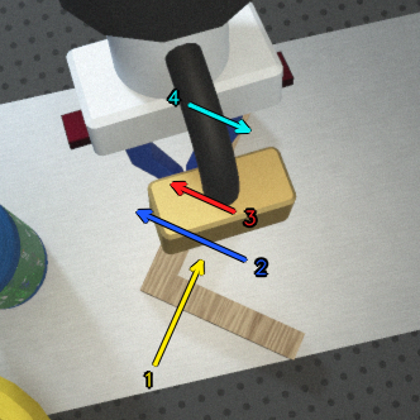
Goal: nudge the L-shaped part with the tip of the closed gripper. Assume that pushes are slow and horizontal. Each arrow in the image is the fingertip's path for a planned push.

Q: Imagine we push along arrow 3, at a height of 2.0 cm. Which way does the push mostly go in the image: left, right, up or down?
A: left

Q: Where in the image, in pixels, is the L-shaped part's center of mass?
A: [211, 242]

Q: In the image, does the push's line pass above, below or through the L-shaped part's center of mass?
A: Above it

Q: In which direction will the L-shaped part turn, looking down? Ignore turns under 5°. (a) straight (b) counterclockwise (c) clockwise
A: b
